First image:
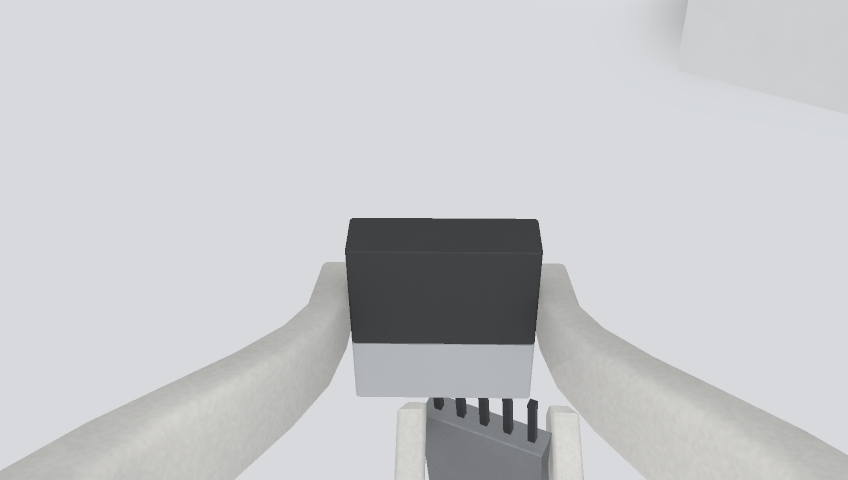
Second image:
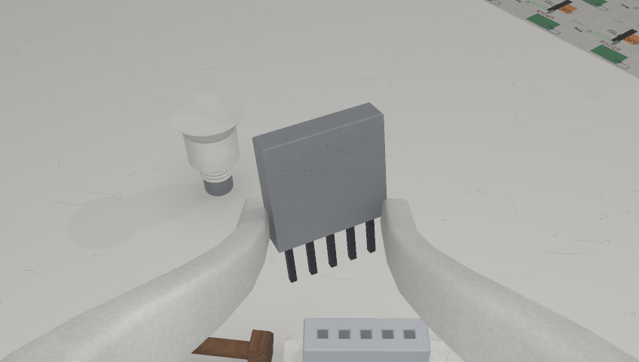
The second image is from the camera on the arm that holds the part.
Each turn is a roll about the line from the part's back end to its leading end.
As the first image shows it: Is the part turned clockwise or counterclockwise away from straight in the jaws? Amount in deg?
25 degrees clockwise
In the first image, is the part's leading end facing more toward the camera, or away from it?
toward
